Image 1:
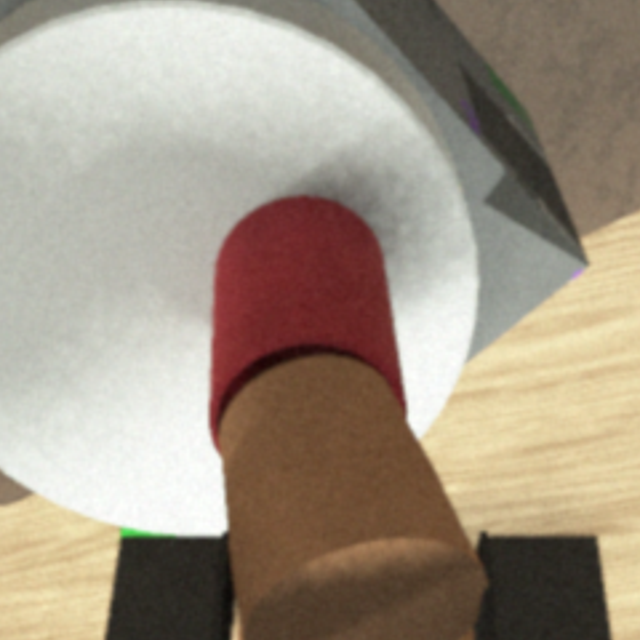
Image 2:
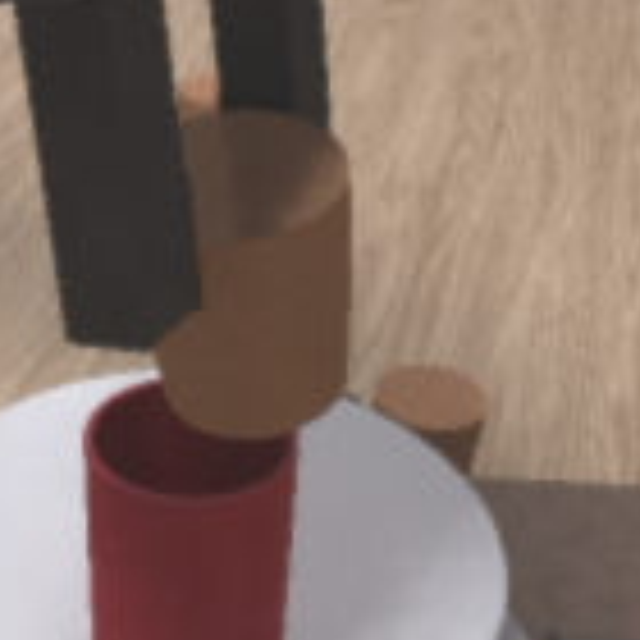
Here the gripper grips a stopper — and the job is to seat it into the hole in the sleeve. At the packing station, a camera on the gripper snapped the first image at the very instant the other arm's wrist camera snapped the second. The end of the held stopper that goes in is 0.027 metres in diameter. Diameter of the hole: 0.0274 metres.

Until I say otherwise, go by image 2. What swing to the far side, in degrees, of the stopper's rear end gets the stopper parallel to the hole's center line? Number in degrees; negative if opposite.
+7
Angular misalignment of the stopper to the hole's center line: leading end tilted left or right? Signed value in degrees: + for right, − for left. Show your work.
Leading end at x=256, y=376
30 mm back along its center line: x=228, y=186
If it were straight, that would be at x=264, y=170
The difference has a component of 35.6 px left
At about 8.55 px/mm, that's 35.6 / 8.55 = 4.2 mm
Its rear end leans asin(4.2 / 30) = 8° that way, so its leading end points right
So: +8
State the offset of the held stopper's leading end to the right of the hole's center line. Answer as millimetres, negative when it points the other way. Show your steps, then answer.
Leading end at x=256, y=376, hole at x=191, y=435
Gap along the axis ≈ 12.5 mm
Pushed straight in, it lands at x=252, y=452
Its miss has a component of 61.8 px right
Scale that way ≈ 7.35 px/mm
Offset = 61.8 / 7.35 = 8.4 mm
So: +8.4
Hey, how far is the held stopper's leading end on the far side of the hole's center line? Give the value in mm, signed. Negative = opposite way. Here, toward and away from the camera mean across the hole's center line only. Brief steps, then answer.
Image 2: leading end at x=256, y=376, hole at x=191, y=435
Image 1: leading end at x=307, y=430, hole at x=307, y=423
Let g be the gap along the axis, d the offset away from image 2's camera, and s the offset to the right in image 2
s ≈ 8.4 mm
In image 2 it looks 8.0 mm out along the axis: 0.81 g + 0.59 d - 0.01 s = 8.0
In image 1 it looks -0.1 mm across the axis (right is positive): -0.93 d - 0.38 s = -0.1
Solving: g = 12.4 mm, d = -3.3 mm
So: -3.3
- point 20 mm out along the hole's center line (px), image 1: x=313, y=518
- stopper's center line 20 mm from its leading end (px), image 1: x=341, y=543
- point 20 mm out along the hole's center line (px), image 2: x=192, y=312
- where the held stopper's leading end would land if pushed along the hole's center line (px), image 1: x=304, y=372
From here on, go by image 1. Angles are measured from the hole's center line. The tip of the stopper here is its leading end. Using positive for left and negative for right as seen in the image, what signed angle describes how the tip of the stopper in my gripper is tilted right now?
10°
